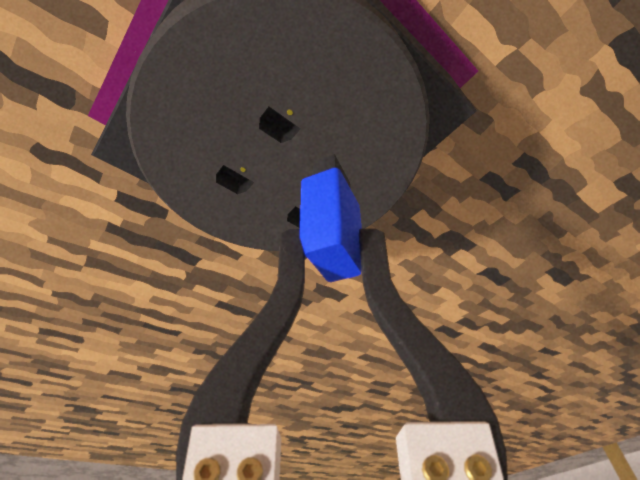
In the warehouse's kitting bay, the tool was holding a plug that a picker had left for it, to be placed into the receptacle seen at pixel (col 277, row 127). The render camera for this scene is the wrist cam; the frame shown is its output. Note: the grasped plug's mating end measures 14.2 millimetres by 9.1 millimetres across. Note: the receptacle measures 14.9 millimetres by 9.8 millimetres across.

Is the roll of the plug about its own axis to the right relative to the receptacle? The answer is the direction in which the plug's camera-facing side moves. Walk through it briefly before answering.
Across its tip, its midline runs from [318, 176] to [342, 168]
Matched to the receptacle, that would run from [322, 179] to [339, 164]
So it's rolled about 25° to the right
Answer: yes
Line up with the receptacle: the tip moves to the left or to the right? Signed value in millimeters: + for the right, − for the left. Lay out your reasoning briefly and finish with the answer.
Tip at [330, 172], receptacle at [277, 127]
Gap along the axis ≈ 23.8 mm
Pushed straight in, it lands at [324, 136]
Its miss has a component of 46.3 px to the right
Scale that way ≈ 2.59 px/mm
Offset = 46.3 / 2.59 = 17.9 mm
Answer: -17.9
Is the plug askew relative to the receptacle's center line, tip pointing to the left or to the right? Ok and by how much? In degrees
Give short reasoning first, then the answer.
Tip at [330, 172]
30 mm back along its center line: [333, 239]
If it were straight, that would be at [340, 232]
The difference has a component of 7.2 px to the left
At about 3.35 px/mm, that's 7.2 / 3.35 = 2.1 mm
Its tail end leans asin(2.1 / 30) = 4° that way, so its tip points to the right
Answer: 4 degrees right
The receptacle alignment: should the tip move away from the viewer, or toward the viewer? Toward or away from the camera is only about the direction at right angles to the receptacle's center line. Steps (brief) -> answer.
Tip at [330, 172], receptacle at [277, 127]
Gap along the axis ≈ 23.8 mm
Pushed straight in, it lands at [324, 136]
Its miss has a component of 13.2 px away from the viewer
Scale that way ≈ 2.33 px/mm
Offset = 13.2 / 2.33 = 5.7 mm
Answer: toward
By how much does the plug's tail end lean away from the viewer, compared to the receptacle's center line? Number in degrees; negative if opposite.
+6
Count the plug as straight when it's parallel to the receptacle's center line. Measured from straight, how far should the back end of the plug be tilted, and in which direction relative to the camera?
6°, toward the camera
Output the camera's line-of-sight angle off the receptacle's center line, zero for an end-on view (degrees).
29
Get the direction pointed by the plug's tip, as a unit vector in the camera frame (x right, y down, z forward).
[-0.01, -0.78, 0.62]
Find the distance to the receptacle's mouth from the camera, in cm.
15.4 cm
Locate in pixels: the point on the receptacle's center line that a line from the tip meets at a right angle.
[277, 162]
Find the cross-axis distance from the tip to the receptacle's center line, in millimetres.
18.7
